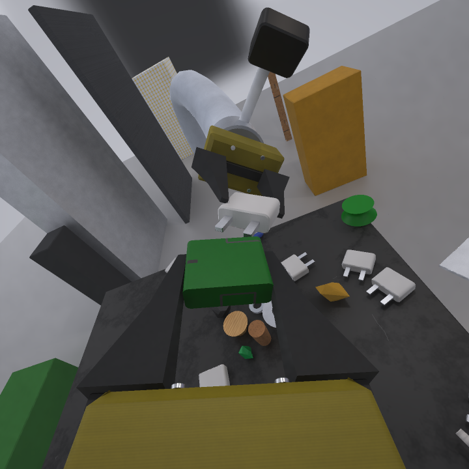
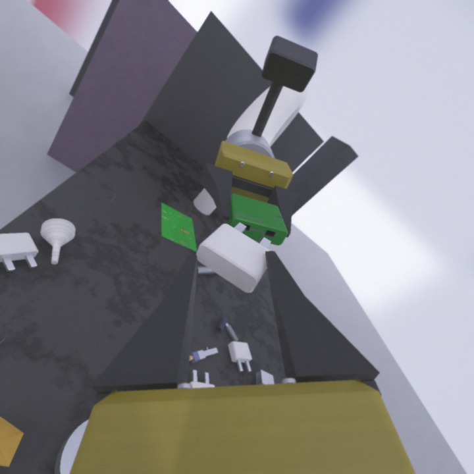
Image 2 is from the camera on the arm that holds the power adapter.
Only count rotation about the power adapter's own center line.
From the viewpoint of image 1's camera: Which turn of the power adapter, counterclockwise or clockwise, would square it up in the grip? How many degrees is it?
clockwise, 23.5 degrees
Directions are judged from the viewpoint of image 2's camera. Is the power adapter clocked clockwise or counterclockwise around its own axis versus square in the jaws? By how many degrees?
clockwise, 23.5 degrees
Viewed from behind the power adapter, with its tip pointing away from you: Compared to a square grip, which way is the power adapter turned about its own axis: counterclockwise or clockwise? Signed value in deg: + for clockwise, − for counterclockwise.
+23.5
